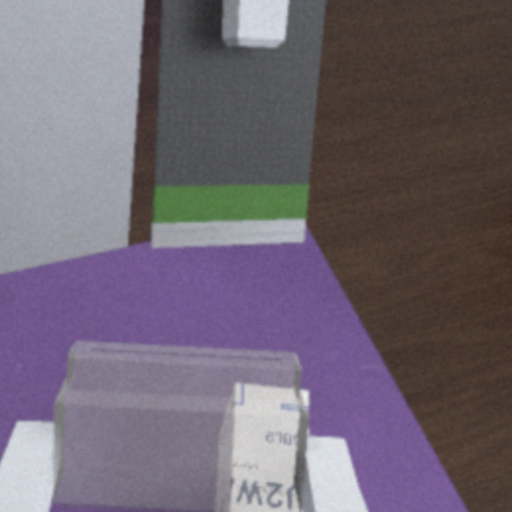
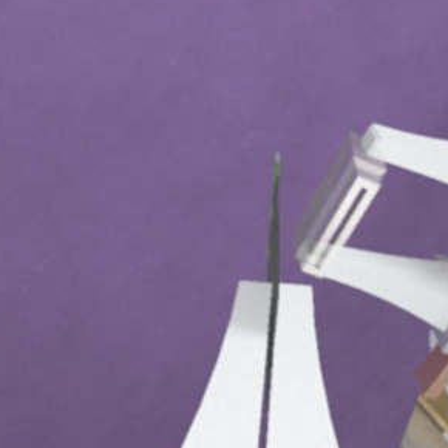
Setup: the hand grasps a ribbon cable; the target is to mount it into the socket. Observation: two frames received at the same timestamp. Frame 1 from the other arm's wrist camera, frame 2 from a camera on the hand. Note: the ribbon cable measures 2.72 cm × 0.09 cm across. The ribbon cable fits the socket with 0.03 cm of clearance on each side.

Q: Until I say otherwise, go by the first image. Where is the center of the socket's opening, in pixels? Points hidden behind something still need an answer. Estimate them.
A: (184, 353)
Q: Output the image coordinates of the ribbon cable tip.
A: (229, 244)
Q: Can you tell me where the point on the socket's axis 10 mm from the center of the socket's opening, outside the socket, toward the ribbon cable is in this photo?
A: (188, 286)
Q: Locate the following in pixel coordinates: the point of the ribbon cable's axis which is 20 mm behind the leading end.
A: (237, 123)
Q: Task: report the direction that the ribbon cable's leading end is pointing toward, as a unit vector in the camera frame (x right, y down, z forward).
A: [-0.05, 0.96, 0.27]
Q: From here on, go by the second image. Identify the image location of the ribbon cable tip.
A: (273, 204)
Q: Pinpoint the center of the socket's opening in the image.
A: (339, 230)
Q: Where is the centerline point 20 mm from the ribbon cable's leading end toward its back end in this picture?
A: (272, 256)
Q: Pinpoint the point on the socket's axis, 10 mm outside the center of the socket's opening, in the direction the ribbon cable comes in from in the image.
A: (341, 252)
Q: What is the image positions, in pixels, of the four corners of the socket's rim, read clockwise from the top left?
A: (361, 187), (367, 190), (318, 269), (313, 267)
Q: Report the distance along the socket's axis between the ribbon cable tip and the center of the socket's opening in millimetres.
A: 12 mm
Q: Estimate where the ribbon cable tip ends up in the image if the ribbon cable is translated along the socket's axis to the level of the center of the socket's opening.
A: (275, 179)
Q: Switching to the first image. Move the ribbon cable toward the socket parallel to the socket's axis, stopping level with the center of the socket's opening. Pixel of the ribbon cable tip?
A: (225, 313)
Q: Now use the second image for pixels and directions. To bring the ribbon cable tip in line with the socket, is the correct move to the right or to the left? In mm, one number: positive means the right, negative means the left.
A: 16
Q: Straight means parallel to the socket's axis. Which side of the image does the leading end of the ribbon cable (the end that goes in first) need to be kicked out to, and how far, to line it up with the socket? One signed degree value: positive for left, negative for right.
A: -3°
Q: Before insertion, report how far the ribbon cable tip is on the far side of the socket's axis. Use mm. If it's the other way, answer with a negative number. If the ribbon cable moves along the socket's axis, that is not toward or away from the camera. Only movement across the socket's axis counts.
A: -15
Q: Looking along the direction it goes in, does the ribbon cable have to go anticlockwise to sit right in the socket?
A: No
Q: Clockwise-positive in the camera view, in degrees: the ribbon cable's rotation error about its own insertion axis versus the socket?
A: -21°
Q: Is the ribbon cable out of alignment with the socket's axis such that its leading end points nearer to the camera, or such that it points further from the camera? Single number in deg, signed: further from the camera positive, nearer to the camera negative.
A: -1
